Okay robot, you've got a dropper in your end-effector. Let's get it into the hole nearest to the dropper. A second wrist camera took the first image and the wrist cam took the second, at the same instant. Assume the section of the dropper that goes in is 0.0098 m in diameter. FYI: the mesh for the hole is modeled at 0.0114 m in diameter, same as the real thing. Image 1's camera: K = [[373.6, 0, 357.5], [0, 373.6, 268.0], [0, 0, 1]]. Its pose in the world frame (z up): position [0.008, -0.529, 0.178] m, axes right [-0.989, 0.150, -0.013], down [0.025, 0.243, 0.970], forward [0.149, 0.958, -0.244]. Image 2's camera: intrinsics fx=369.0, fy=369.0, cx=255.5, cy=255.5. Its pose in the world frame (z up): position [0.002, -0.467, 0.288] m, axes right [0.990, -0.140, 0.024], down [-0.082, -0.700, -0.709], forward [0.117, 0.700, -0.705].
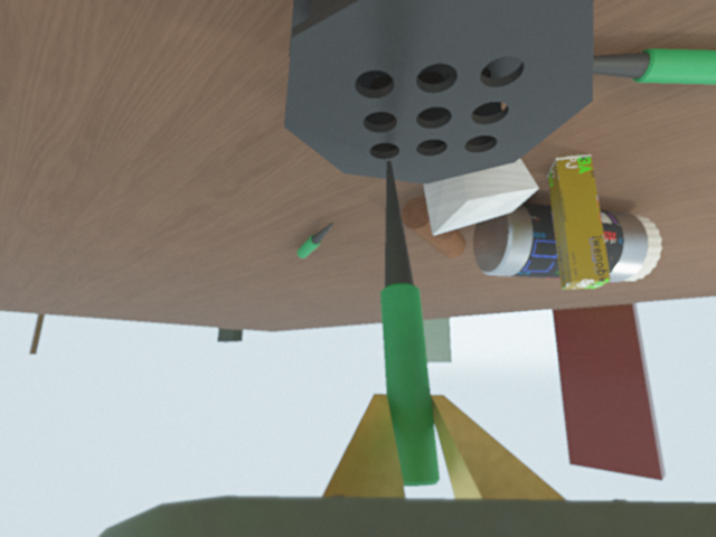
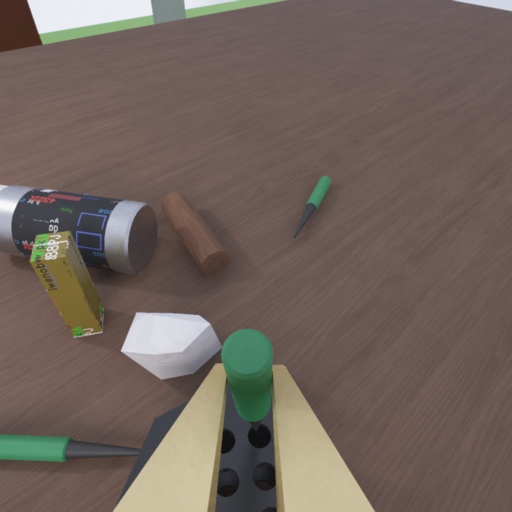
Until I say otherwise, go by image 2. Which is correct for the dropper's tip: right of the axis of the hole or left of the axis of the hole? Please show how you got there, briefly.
Tip at (256, 428), hole at (259, 435)
Gap along the axis ≈ 3.4 mm
Pushed straight in, it lands at (255, 431)
Its miss has a component of 4.0 px left
Scale that way ≈ 2.06 px/mm
Offset = 4.0 / 2.06 = 1.9 mm
Final answer: Left
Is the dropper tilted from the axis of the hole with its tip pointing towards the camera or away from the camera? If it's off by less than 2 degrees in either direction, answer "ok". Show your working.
Tip at (256, 428)
50 mm back along its center line: (253, 404)
If it were straight, that would be at (259, 379)
The difference has a component of 24.9 px towards the camera
At about 2.55 px/mm, that's 24.9 / 2.55 = 9.8 mm
Its tail end leans asin(9.8 / 50) = 11° that way, so its tip points away from the camera
Final answer: Away
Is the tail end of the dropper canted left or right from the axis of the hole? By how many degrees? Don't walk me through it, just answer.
Left, 2 degrees
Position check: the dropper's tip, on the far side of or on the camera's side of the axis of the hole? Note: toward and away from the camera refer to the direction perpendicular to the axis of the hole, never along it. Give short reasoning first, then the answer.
Image 2: tip at (256, 428), hole at (259, 435)
Image 1: tip at (388, 162), hole at (384, 151)
Let g be the gap along the axis, d the offset away from image 2's camera, and s the offset to the right in image 2
s ≈ -1.9 mm
In image 2 it looks 3.0 mm out along the axis: 0.33 g + 0.94 d + 0.01 s = 3.0
In image 1 it looks 4.1 mm out along the axis: 0.85 g + 0.52 d - 0.07 s = 4.1
Solving: g = 3.4 mm, d = 2.0 mm
Final answer: Far side
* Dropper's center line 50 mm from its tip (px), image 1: (399, 283)
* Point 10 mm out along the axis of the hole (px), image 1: (384, 175)
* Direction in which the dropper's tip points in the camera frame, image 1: [-0.03, -0.90, 0.43]
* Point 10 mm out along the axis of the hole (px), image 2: (260, 427)
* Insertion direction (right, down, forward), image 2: [-0.02, 0.71, 0.70]
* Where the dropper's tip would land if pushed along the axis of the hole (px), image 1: (388, 154)
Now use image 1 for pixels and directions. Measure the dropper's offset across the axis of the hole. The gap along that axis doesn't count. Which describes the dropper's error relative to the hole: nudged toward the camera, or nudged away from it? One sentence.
It's nudged away from the camera.
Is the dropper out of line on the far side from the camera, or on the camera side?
On the far side from the camera, 2.2 mm.
